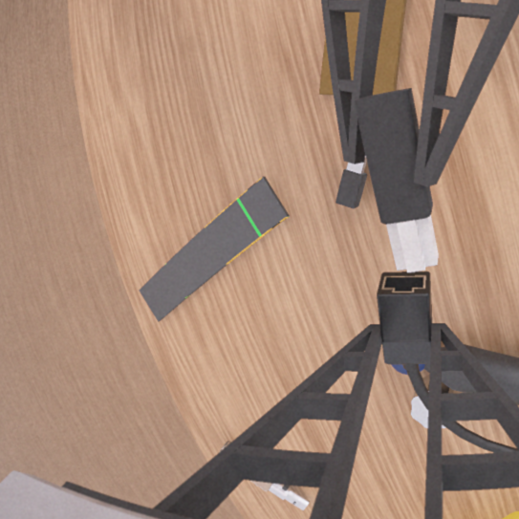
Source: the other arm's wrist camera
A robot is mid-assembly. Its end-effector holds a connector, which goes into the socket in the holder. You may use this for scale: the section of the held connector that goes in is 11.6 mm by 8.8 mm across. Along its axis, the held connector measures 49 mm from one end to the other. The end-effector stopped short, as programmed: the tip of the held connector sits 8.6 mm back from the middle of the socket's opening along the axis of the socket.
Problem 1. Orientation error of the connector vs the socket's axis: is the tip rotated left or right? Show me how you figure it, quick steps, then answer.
Tip at (418,263)
30 mm back along its center line: (397,162)
If it were straight, that would be at (413,160)
The difference has a component of 16.3 px left
At about 3.78 px/mm, that's 16.3 / 3.78 = 4.3 mm
Its rear end leans asin(4.3 / 30) = 8° that way, so its tip points right
Answer: right
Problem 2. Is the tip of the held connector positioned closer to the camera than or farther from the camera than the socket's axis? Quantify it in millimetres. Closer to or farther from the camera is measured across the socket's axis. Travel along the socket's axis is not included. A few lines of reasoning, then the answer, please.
Tip at (418,263), socket at (404,282)
Gap along the axis ≈ 8.6 mm
Pushed straight in, it lands at (419,289)
Its miss has a component of 7.5 px closer to the camera
Scale that way ≈ 1.61 px/mm
Offset = 7.5 / 1.61 = 4.7 mm
Answer: 4.7 mm closer
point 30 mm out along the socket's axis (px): (398,187)
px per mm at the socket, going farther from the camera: 1.6
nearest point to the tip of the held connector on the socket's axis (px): (402,257)
